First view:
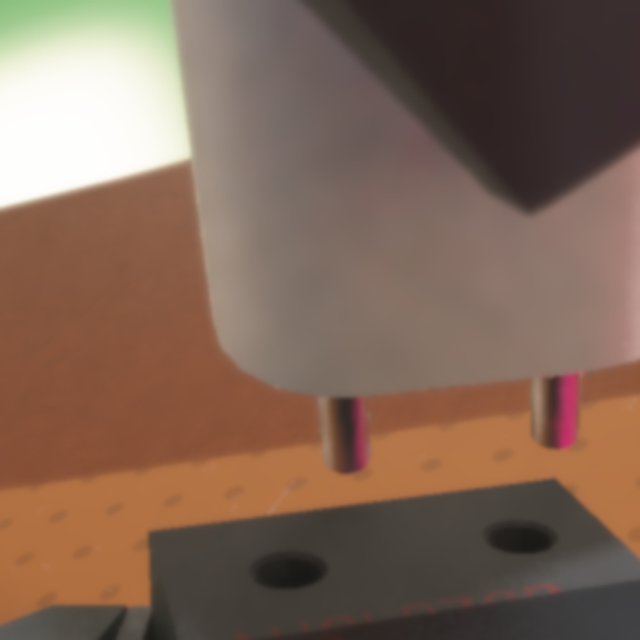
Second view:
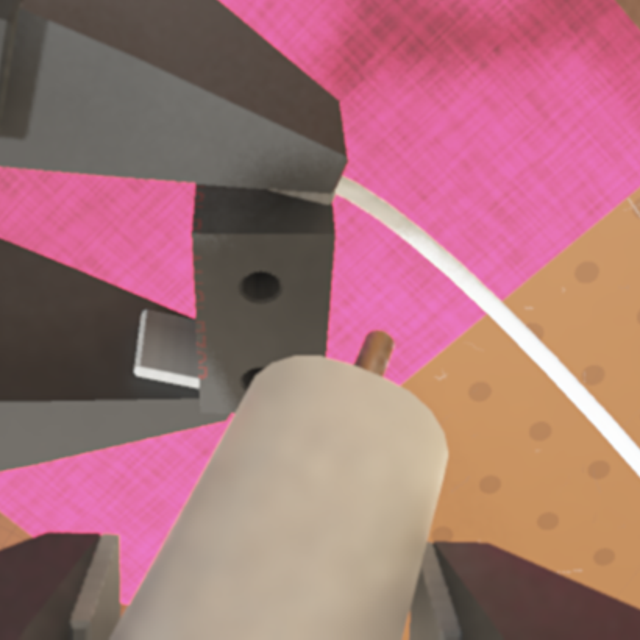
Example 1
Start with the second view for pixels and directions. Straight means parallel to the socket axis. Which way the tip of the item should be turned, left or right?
It should be turned to the left.
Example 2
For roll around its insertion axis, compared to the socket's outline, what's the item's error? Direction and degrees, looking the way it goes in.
Clockwise 10°
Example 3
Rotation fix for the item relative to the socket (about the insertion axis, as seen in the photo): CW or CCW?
CCW
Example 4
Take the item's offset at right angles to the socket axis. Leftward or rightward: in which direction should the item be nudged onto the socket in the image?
Leftward
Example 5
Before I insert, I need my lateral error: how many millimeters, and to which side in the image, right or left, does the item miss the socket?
14.3 mm, right
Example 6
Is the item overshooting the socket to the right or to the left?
right
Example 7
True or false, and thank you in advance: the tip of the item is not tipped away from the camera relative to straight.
False
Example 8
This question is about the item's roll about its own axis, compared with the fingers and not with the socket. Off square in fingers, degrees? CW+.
+12°
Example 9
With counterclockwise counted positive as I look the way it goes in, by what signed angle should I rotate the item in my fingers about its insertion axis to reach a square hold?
12°
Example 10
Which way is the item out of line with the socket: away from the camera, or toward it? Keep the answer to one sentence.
It is out of line away from the camera.
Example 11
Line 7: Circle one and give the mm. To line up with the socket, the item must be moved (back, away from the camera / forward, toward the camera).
Forward, toward the camera, 10.3 mm
